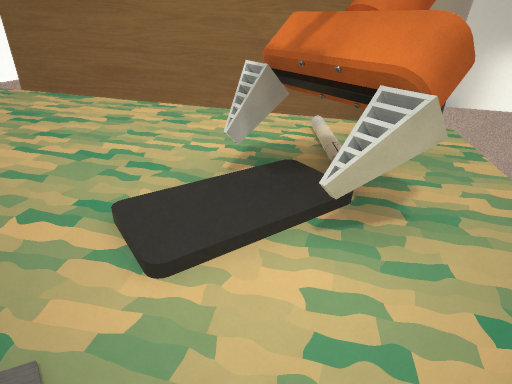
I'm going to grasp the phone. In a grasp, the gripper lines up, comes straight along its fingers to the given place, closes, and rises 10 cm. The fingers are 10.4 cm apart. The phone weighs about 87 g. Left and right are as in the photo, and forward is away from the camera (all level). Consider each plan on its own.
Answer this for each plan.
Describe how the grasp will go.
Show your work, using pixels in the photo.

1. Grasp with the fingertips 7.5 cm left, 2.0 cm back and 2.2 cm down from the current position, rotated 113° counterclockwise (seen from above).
Open fingertips: (80, 235) and (208, 173)
Their height above the table: 1.0 cm
Way in: clear.
The fingers overlap it by 0.7 cm from their tips.
They meet a corner or a slope.
That's too steep for friction to hold.
Answer: It slips out as the fingers close.

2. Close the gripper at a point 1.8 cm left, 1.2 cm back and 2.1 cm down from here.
Open fingertips: (209, 168) and (292, 231)
Their height above the table: 1.1 cm
Way in: clear.
The fingers overlap it by 0.6 cm from their tips.
Width at the pads: 7.4 cm
Once gripped, the pads press on it head-on.
Weight: about 87 g
Center of mass: (241, 202)
The pads can hold that.
Answer: It's held firmly, and lifts cleanly.

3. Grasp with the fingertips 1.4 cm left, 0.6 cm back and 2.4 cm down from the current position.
Open fingertips: (215, 168) and (298, 230)
Their height above the table: 0.8 cm
Way in: clear.
The fingers overlap it by 1.0 cm from their tips.
Width at the pads: 7.4 cm
Once gripped, the pads press on it head-on.
Weight: about 87 g
Center of mass: (241, 202)
The pads can hold that.
Answer: It's held firmly, and lifts cleanly.

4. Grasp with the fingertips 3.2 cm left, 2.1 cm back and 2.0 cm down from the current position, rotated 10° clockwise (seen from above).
Open fingertips: (199, 168) and (253, 242)
Their height above the table: 1.2 cm
Way in: clear.
The fingers overlap it by 0.4 cm from their tips.
Width at the pads: 7.6 cm
Once gripped, the pads press on it about 15° from head-on.
Weight: about 87 g
Center of mass: (241, 202)
The pads can hold that.
Answer: It's held firmly, and lifts cleanly.

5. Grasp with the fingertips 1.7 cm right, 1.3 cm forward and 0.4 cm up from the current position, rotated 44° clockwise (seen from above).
Open fingertips: (288, 177) and (298, 128)
Their height above the table: 3.6 cm
Way in: clear.
Between the pads: nothing. They close 3.0 cm short of it.
Answer: The fingers miss it, and close on air.
